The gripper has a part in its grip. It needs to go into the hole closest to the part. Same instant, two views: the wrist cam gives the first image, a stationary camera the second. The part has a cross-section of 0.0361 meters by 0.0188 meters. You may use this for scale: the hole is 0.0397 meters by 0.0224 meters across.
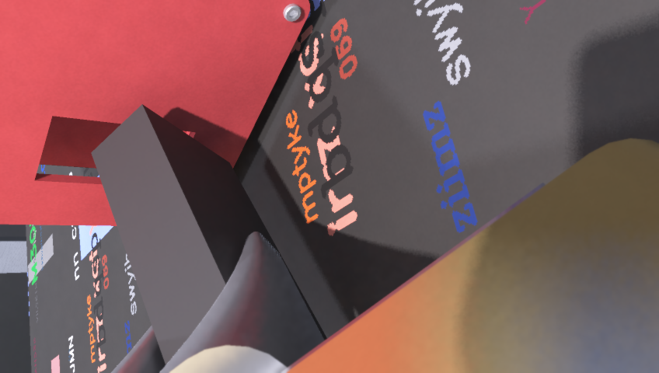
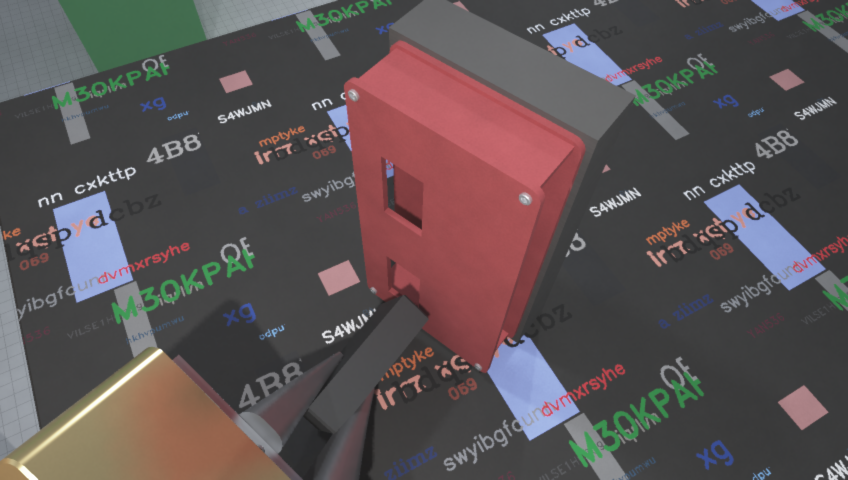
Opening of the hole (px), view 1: [117, 155]
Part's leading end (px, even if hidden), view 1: [164, 155]
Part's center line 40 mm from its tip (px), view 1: [212, 259]
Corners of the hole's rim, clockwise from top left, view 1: [52, 115], [195, 132], [171, 188], [34, 180]
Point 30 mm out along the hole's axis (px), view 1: [143, 232]
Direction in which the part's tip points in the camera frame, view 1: [-0.45, -0.66, 0.60]
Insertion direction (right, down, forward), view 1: [-0.42, -0.68, 0.60]
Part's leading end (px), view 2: [405, 309]
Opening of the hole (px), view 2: [403, 285]
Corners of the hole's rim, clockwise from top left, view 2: [386, 256], [419, 279], [418, 312], [388, 291]
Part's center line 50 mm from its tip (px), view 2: [346, 380]
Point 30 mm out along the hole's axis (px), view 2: [367, 324]
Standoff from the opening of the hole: 6.9 mm
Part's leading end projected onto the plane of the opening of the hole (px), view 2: [413, 300]
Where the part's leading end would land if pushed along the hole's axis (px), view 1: [157, 139]
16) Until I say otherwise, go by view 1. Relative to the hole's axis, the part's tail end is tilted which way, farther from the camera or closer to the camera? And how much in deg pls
Closer, 1 deg
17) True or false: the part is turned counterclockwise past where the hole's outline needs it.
False
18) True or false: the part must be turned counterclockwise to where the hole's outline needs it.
True
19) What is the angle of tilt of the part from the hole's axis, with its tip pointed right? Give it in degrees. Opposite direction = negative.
-2
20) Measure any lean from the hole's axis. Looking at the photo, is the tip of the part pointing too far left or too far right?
It's pointing too far left.
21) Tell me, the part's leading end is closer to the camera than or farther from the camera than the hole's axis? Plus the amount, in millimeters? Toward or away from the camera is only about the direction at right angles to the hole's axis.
Closer, 1.3 mm
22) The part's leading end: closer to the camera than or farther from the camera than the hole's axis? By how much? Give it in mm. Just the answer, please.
Closer, 1.3 mm
